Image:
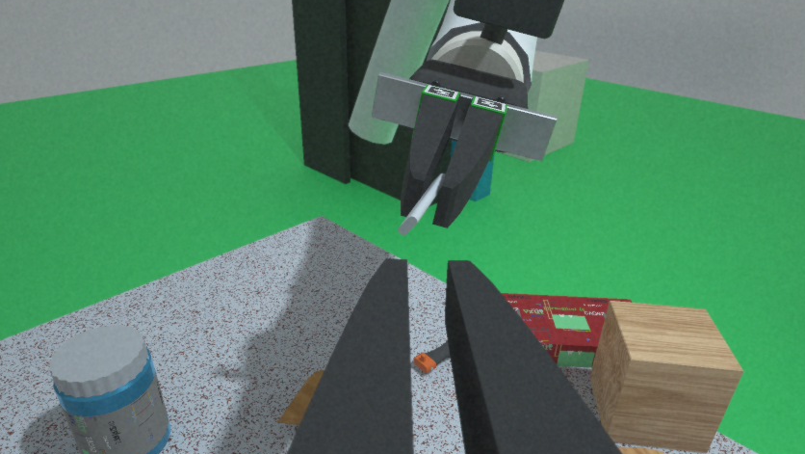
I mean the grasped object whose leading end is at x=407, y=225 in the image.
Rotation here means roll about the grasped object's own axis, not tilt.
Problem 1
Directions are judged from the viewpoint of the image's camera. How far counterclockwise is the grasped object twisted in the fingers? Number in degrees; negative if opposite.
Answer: -28
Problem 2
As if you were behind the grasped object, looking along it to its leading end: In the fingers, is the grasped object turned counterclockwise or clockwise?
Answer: Counterclockwise
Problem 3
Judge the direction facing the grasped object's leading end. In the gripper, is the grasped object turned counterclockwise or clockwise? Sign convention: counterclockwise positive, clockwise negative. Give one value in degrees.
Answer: -28
